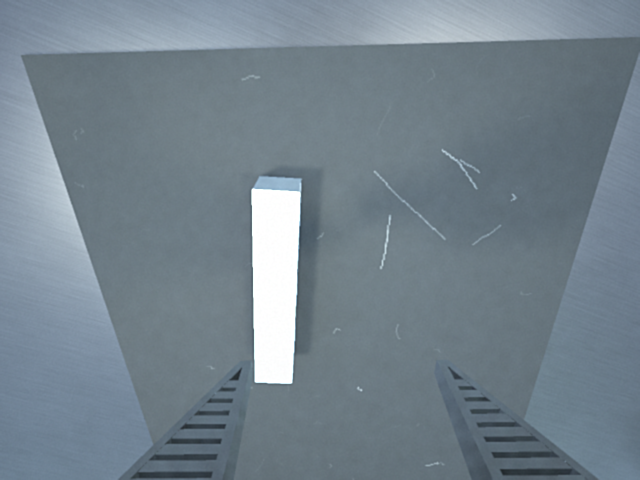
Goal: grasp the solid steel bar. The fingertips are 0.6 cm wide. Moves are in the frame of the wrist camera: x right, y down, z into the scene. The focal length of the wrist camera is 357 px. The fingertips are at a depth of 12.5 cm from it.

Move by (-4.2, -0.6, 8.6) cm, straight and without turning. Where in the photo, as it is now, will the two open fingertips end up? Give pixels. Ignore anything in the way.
(209, 305) and (317, 304)

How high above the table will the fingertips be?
1.3 cm

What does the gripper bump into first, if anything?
Nothing

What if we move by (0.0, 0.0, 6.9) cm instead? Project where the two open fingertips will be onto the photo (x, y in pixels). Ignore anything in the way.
(276, 321) and (394, 321)

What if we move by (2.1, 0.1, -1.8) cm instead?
(312, 391) and (526, 390)
